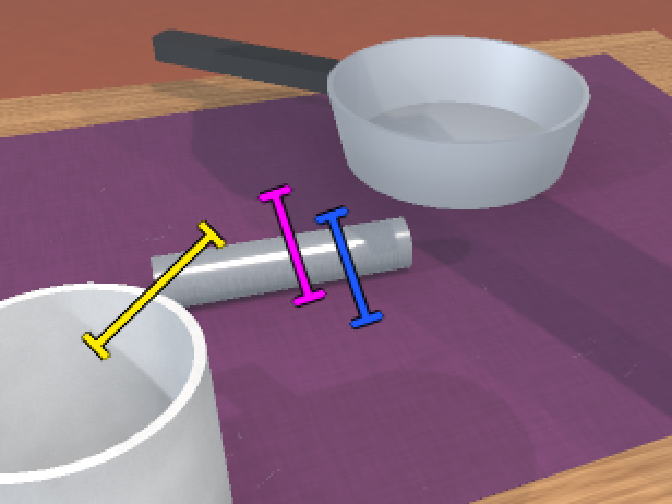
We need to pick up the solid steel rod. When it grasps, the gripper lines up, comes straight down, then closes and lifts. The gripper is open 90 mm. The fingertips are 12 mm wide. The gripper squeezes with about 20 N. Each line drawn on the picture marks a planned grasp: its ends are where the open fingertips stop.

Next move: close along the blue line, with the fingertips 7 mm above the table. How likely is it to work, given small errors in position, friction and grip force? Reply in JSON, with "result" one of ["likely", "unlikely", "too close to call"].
{"result": "likely"}
